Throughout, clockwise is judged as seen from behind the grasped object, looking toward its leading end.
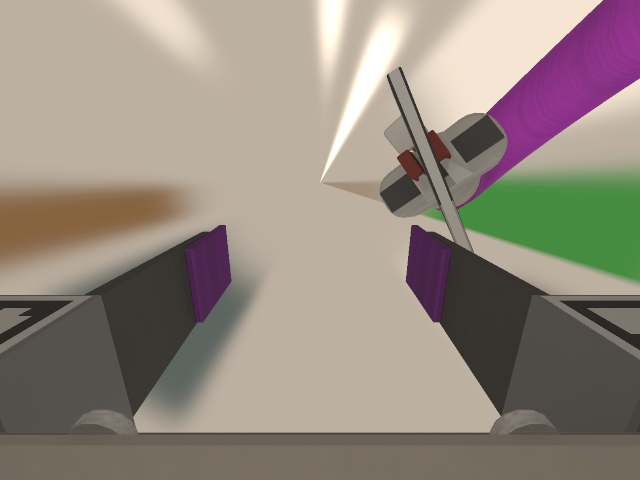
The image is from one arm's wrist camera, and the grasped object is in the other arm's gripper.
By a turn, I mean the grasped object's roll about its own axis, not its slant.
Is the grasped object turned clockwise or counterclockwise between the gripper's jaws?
counterclockwise
